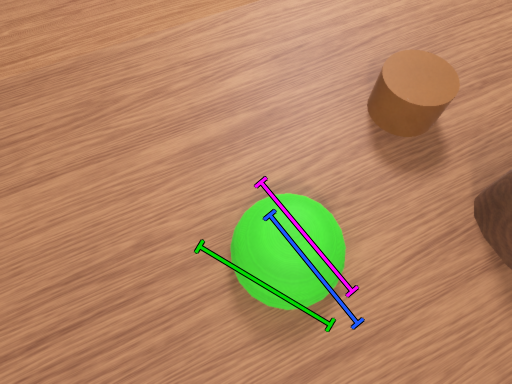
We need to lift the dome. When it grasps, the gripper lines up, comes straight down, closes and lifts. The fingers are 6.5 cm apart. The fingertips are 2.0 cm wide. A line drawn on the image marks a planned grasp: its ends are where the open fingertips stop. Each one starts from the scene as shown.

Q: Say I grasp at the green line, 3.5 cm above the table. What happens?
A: The fingers miss it, and close on air.

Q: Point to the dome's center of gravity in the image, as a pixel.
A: (289, 243)

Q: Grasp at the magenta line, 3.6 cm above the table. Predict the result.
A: The fingers miss it, and close on air.
